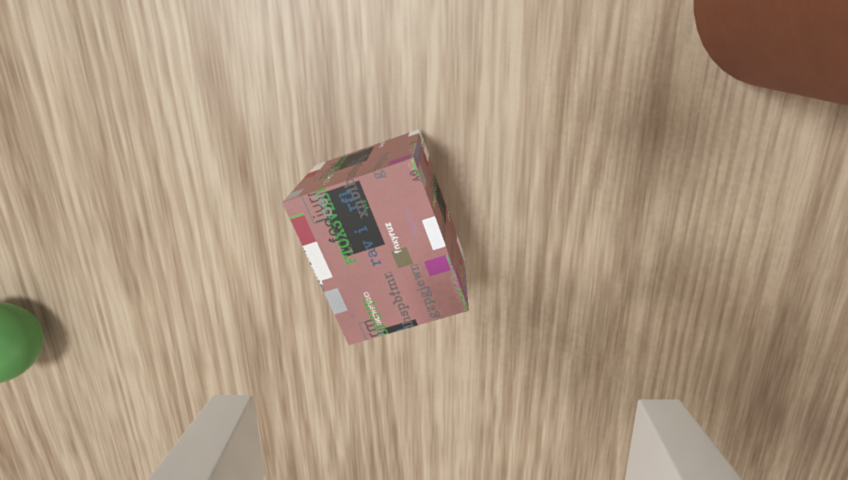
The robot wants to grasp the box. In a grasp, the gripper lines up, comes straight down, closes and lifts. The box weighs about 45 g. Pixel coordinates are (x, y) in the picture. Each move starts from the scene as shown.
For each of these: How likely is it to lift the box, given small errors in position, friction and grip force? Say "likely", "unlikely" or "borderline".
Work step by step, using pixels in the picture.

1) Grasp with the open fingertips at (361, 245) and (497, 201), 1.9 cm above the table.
Way in: a finger hits the box at (341, 305).
Answer: unlikely

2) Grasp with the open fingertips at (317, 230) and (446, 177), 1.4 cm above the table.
Way in: clear.
The fingers overlap it by 4.1 cm from their tips.
Width at the pads: 5.1 cm
Once gripped, the pads press on it head-on.
Weight: about 45 g
Center of mass: (385, 232), 0.8 cm horizontally from the middle of where it's gripped
The pads can hold that.
Answer: likely

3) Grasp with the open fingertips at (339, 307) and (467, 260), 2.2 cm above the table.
Way in: clear.
The fingers overlap it by 3.2 cm from their tips.
Width at the pads: 5.1 cm
Once gripped, the pads press on it head-on.
Weight: about 45 g
Center of mass: (385, 232), 2.9 cm horizontally from the middle of where it's gripped
The pads can hold that.
Answer: likely

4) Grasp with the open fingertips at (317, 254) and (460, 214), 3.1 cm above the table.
Way in: clear.
The fingers overlap it by 2.3 cm from their tips.
Width at the pads: 5.1 cm
Once gripped, the pads press on it head-on.
Weight: about 45 g
Center of mass: (385, 232), 0.1 cm horizontally from the middle of where it's gripped
The pads can hold that.
Answer: likely

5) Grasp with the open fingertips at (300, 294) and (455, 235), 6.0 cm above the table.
Way in: clear.
Between the pads: nothing. They close 0.6 cm short of it.
Answer: unlikely

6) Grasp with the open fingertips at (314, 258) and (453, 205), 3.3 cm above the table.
Way in: clear.
The fingers overlap it by 2.1 cm from their tips.
Width at the pads: 5.1 cm
Once gripped, the pads press on it head-on.
Weight: about 45 g
Center of mass: (385, 232), 0.3 cm horizontally from the middle of where it's gripped
The pads can hold that.
Answer: likely

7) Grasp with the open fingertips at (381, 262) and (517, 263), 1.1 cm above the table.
Way in: a finger hits the box at (354, 328).
Answer: unlikely

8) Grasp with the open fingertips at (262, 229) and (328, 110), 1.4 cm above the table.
Way in: clear.
The fingers overlap it by 4.0 cm from their tips.
They meet a corner or a slope.
That's too steep for friction to hold.
Answer: unlikely
